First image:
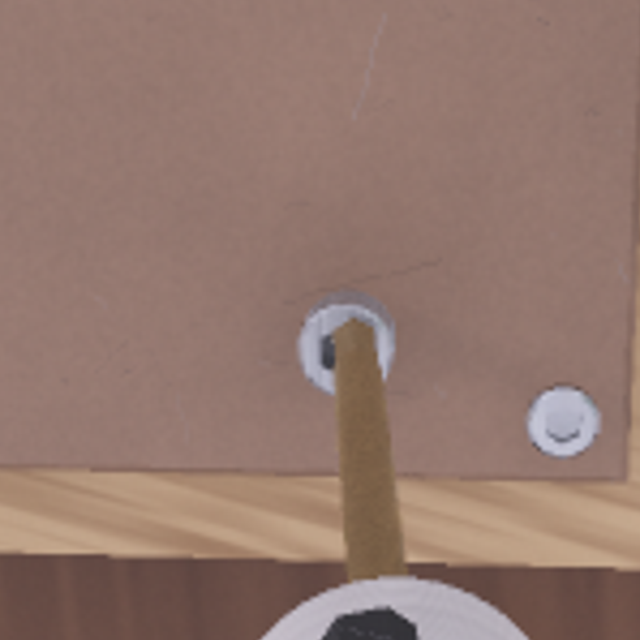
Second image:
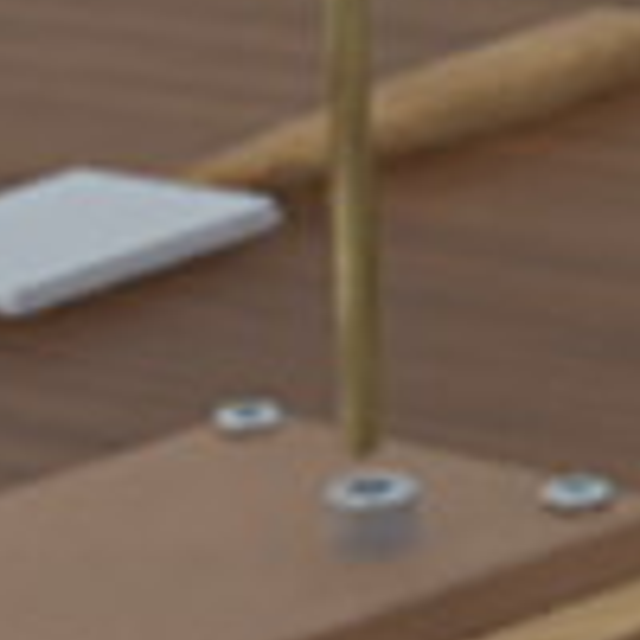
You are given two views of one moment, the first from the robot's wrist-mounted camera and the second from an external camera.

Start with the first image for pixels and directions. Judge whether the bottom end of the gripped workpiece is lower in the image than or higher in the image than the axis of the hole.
higher

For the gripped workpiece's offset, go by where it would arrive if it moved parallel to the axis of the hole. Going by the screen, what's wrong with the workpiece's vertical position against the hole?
It's high

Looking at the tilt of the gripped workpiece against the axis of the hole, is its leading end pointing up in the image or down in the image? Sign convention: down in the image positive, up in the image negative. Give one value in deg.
-1

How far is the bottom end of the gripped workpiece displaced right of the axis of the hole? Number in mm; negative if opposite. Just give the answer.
1

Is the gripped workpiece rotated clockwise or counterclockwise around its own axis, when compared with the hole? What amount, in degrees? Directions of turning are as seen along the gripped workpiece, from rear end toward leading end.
4 degrees counterclockwise

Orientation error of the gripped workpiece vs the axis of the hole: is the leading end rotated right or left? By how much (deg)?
5 degrees left

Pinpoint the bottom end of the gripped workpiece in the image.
(354, 339)

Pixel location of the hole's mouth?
(345, 352)

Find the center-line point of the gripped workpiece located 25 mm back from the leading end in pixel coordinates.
(363, 430)

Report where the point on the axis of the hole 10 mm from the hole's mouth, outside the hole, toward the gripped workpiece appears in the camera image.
(337, 383)

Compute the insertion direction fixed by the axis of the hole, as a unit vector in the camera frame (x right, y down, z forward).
[0.08, -0.36, 0.93]

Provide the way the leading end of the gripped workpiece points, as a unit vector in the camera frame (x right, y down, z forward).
[0.00, -0.38, 0.93]

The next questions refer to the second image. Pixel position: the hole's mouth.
(370, 486)

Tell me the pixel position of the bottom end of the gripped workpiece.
(361, 452)

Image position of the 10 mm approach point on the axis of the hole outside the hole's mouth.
(357, 373)

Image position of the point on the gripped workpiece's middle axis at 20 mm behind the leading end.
(353, 224)

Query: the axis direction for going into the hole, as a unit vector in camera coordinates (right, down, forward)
[0.13, 0.98, 0.14]

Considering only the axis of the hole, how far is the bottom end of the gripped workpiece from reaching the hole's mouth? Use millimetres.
3 mm

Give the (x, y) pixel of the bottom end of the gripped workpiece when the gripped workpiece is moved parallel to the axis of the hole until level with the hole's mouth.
(364, 480)

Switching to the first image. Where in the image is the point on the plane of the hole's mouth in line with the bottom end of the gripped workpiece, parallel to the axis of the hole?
(355, 332)
